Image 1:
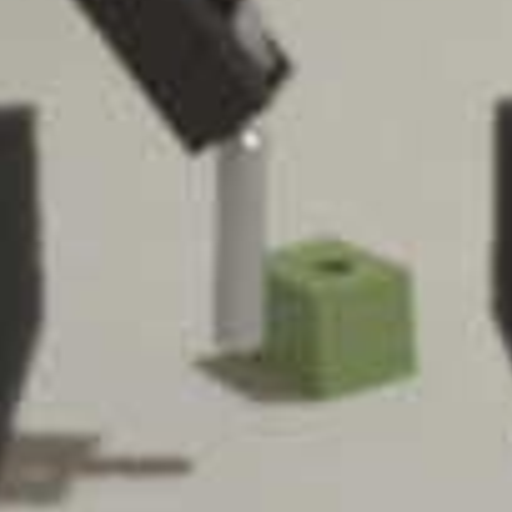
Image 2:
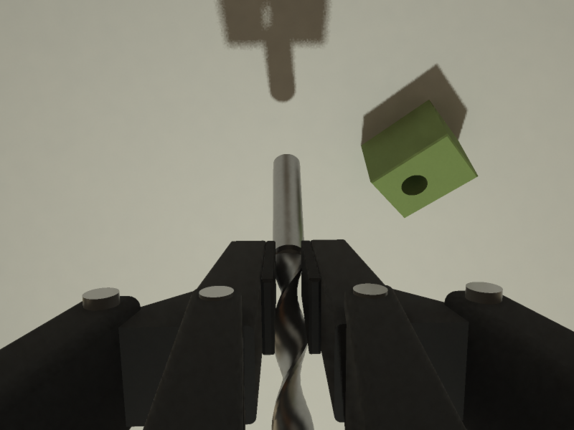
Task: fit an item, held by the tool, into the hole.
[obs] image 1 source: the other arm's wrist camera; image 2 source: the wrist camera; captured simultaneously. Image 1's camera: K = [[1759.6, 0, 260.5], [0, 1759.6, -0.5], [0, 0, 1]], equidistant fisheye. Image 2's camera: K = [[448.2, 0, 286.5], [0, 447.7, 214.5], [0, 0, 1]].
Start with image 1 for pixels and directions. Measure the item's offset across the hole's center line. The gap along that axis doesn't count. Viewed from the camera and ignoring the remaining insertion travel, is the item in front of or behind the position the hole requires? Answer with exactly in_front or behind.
in_front
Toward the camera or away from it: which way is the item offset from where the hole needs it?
Toward
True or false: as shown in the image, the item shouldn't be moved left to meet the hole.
True
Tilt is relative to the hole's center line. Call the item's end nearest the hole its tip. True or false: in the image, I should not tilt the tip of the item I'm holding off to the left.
True
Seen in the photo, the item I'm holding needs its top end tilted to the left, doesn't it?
Yes
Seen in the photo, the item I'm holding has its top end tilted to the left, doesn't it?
No
